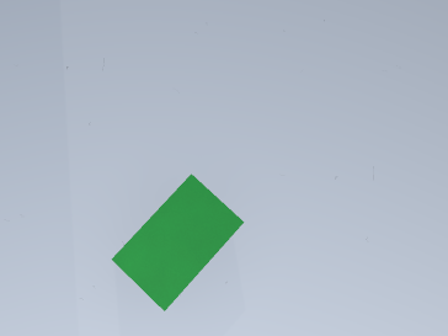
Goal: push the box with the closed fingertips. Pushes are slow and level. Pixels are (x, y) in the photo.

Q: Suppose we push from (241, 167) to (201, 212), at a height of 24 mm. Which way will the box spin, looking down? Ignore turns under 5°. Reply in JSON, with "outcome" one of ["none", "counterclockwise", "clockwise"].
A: {"outcome": "none"}
